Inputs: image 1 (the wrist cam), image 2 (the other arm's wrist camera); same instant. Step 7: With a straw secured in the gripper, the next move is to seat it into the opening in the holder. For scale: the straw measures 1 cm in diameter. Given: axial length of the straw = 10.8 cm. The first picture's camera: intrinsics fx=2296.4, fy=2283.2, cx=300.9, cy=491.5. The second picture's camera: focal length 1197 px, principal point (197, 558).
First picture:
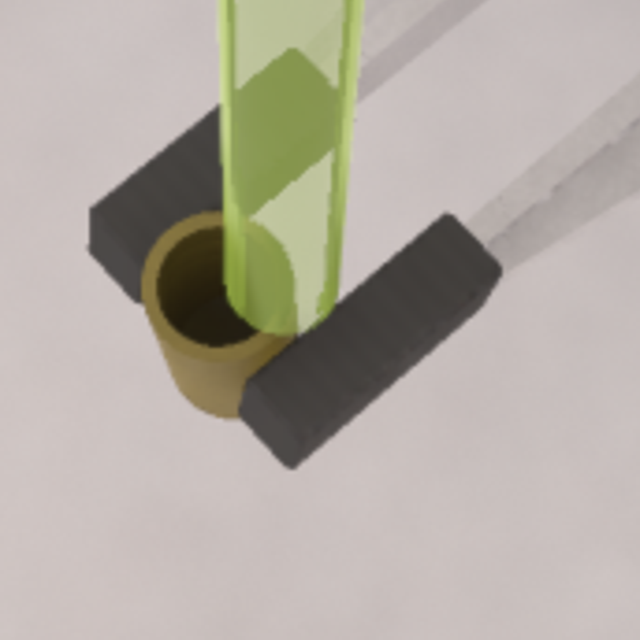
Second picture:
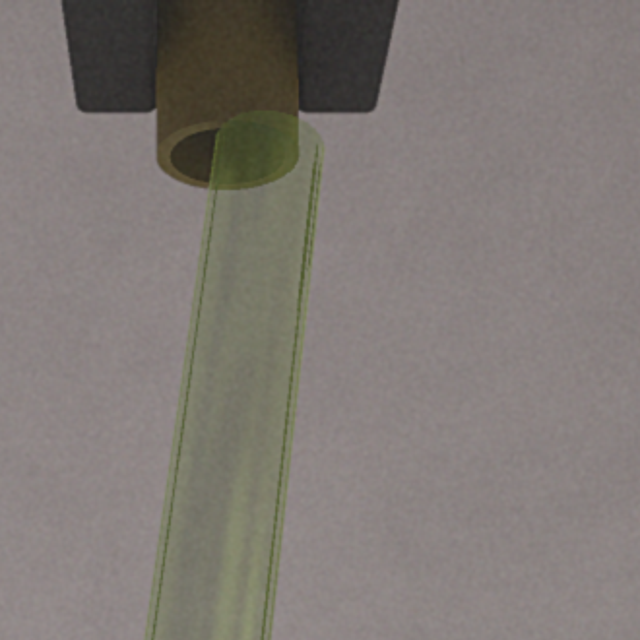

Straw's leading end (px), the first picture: (283, 282)
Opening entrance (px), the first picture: (218, 286)
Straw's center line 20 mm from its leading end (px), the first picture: (285, 181)
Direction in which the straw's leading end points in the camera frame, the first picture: [-0.02, 0.31, 0.95]
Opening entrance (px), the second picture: (227, 157)
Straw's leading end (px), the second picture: (269, 147)
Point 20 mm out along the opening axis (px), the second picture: (228, 359)
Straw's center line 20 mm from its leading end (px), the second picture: (245, 342)
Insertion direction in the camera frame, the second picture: [0.00, -0.99, 0.16]
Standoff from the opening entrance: 1 mm
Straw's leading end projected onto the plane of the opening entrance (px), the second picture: (269, 134)
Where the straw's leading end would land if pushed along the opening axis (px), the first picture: (283, 285)
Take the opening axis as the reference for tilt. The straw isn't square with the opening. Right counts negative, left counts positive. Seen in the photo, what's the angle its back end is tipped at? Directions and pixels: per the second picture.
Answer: 7°
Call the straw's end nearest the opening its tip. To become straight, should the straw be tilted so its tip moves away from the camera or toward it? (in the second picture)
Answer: It should be tilted so its tip moves toward the camera.
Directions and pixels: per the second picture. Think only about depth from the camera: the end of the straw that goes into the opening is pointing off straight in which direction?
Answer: Away from the camera
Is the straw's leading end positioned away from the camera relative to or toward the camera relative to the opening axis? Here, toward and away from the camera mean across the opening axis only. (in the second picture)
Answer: Toward
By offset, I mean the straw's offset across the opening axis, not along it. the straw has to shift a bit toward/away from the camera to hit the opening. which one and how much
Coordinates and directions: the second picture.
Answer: away, 4 mm
